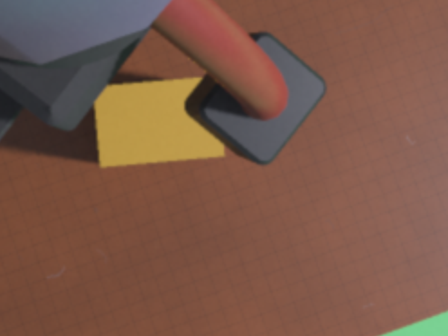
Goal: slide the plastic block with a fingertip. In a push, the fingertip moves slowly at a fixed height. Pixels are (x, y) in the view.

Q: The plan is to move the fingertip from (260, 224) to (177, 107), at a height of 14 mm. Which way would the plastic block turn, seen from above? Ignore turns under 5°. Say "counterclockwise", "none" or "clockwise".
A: counterclockwise
